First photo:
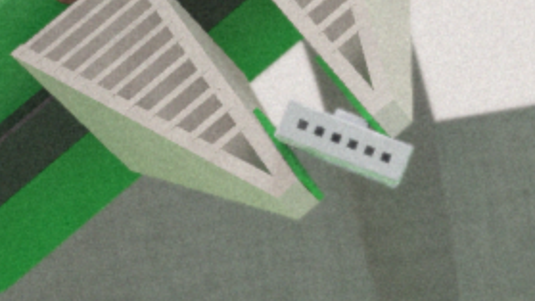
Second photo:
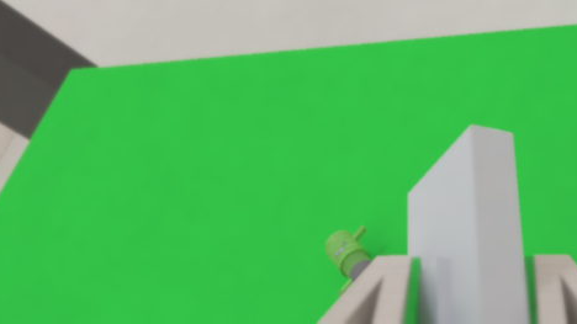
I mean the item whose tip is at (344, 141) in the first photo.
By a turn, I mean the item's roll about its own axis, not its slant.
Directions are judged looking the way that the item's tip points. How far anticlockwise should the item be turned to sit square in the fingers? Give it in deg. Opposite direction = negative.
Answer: 28
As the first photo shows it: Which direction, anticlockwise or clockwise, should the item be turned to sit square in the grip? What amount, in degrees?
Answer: 28° clockwise
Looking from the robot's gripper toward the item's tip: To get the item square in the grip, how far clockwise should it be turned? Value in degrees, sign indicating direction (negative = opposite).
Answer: -28
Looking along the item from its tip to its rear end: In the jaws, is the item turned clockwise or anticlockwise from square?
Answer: anticlockwise
